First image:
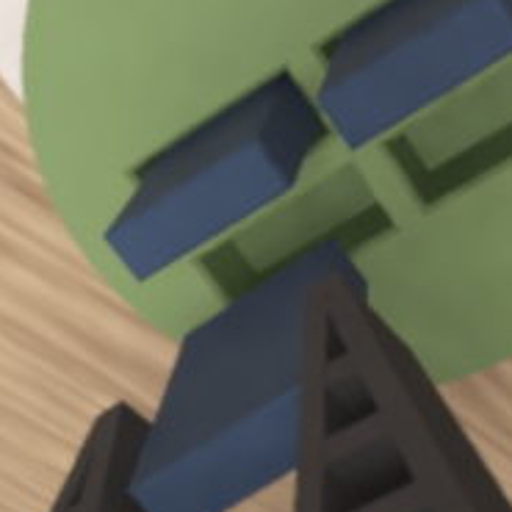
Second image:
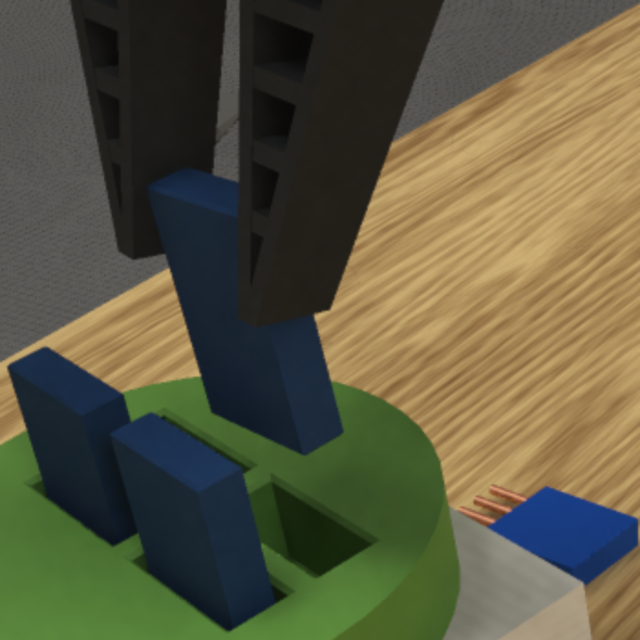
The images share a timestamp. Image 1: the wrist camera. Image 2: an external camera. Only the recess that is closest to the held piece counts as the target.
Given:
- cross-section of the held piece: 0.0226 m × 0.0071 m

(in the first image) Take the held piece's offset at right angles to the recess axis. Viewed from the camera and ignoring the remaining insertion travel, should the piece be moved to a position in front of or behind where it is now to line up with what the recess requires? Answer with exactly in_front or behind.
in_front

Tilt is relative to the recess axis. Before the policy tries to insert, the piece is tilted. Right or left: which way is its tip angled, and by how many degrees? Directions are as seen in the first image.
Left, 3 degrees

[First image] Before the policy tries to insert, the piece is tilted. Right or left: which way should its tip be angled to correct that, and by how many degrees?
Right, 3 degrees

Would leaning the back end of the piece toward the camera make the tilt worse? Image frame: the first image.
Yes
